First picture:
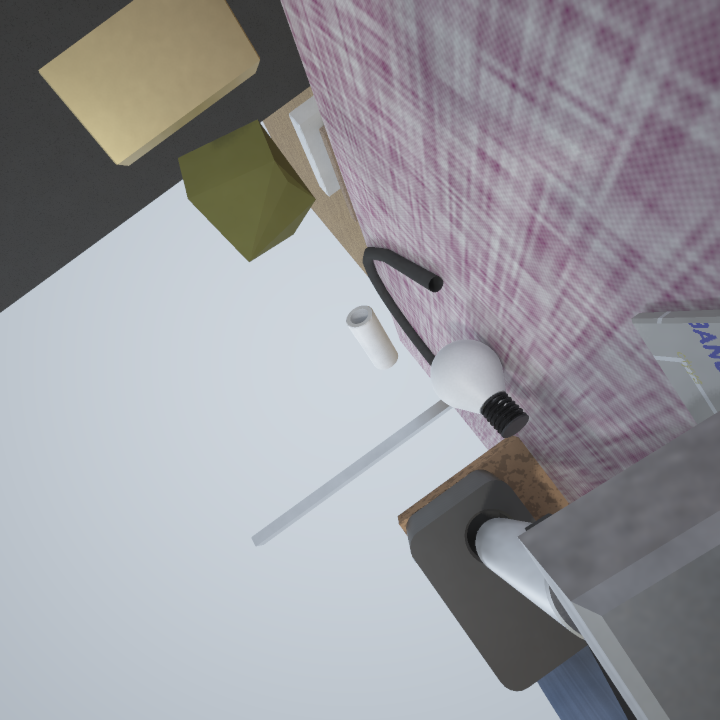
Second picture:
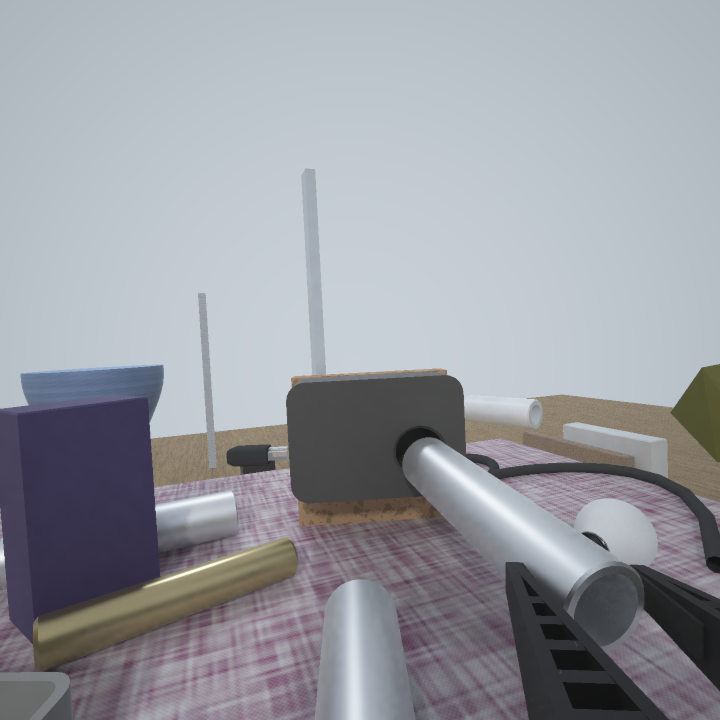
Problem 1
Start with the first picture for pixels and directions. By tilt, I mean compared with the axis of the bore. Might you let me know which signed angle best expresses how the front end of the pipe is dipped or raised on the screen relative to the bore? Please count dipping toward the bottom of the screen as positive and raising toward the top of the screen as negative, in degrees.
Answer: +13°
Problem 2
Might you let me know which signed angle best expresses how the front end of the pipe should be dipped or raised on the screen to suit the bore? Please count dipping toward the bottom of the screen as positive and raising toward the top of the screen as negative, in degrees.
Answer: -13°
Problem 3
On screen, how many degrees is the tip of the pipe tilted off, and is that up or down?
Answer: 13°, down
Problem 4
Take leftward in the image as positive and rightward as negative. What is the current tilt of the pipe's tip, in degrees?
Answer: -3°
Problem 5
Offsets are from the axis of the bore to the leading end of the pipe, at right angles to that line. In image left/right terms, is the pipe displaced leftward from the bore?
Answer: No
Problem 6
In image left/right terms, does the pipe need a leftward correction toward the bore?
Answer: Yes
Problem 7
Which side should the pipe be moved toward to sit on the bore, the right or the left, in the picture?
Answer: left
